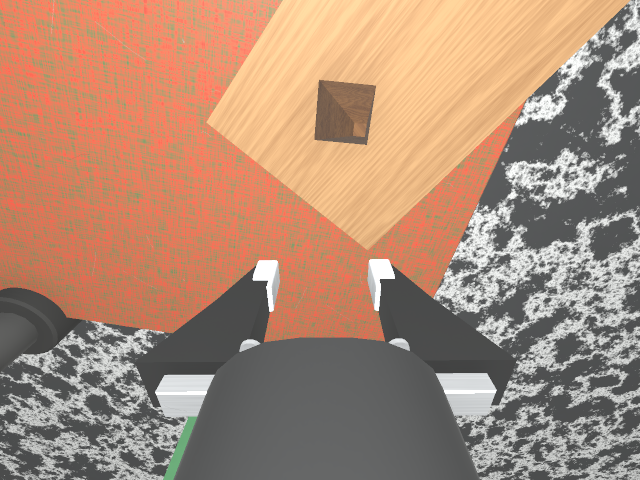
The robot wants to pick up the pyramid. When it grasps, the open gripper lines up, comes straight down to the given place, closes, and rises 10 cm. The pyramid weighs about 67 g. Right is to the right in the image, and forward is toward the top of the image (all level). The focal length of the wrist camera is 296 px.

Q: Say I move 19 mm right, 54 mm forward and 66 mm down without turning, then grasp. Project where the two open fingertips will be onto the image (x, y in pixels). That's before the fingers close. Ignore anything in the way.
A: (321, 127) and (391, 126)

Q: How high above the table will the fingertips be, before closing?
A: 107 mm

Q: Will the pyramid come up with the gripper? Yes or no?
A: Yes
